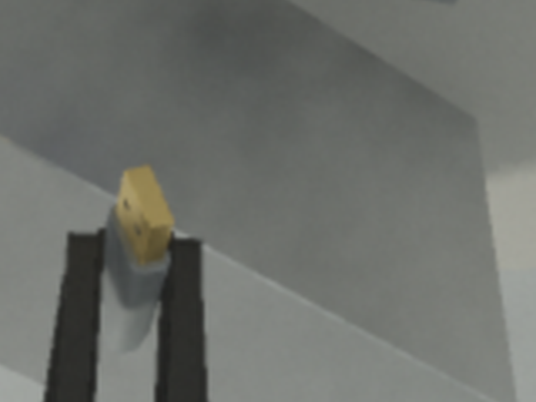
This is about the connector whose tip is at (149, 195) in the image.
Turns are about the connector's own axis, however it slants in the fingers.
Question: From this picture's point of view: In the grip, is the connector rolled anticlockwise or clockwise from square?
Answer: Anticlockwise

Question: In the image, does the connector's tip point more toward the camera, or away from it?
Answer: Toward

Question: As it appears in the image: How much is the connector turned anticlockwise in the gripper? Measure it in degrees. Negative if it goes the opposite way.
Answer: 22

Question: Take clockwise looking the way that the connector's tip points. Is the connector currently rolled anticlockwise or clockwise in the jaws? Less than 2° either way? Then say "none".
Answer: Clockwise

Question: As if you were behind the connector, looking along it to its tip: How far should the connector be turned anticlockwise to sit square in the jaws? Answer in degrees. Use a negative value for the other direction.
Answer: 22
